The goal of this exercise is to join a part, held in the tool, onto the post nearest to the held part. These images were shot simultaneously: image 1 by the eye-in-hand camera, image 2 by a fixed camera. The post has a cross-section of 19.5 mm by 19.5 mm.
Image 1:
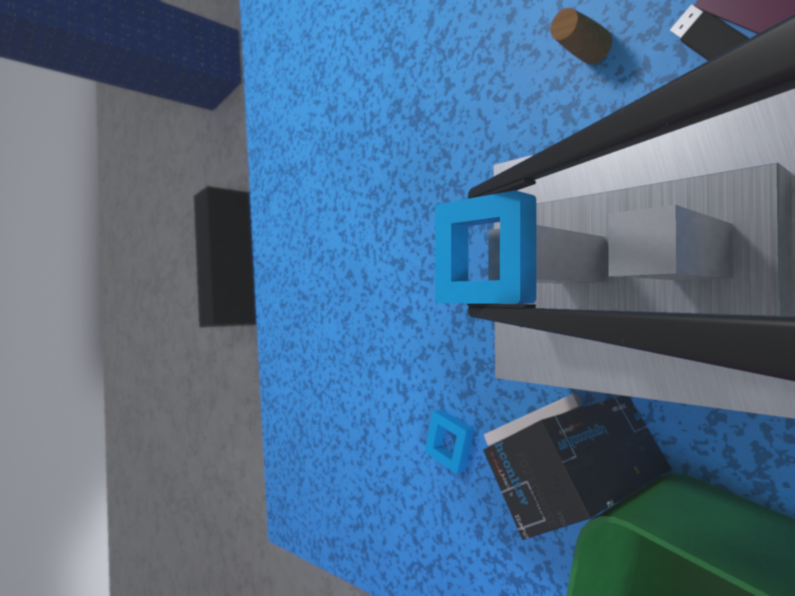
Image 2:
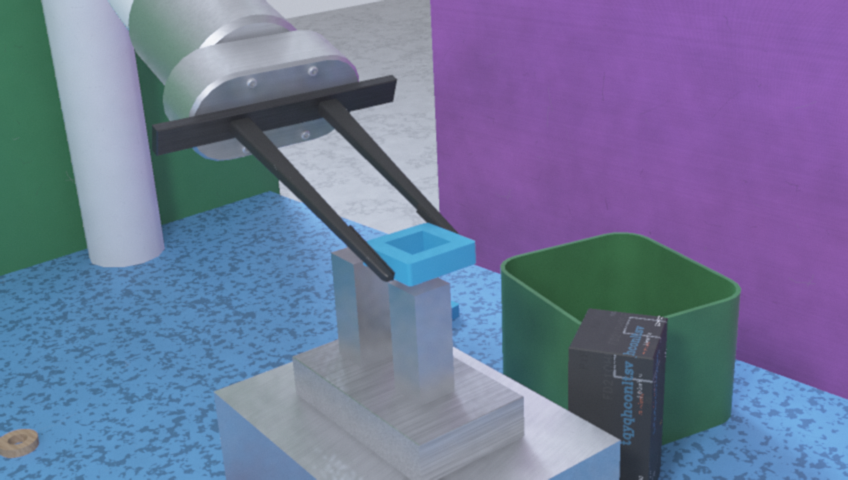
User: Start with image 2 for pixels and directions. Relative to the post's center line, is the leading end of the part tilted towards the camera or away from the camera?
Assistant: Towards
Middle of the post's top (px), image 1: (509,253)
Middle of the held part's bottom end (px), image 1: (491,252)
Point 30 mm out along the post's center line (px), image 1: (454,248)
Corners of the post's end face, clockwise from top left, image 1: (488,230), (532,224), (532,279), (488,281)
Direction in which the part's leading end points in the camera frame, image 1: [0.72, 0.00, 0.70]
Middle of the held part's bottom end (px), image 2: (419,264)
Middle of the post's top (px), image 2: (419,282)
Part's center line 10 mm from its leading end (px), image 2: (417,242)
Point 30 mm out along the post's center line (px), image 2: (415,218)
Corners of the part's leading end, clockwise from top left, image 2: (361,264), (427,243), (477,263), (410,287)
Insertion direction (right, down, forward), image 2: [0.05, 0.93, 0.37]
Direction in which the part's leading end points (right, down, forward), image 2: [0.07, 0.94, 0.34]
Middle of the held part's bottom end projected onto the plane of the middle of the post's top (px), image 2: (420,283)
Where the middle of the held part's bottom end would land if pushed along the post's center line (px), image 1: (507,253)
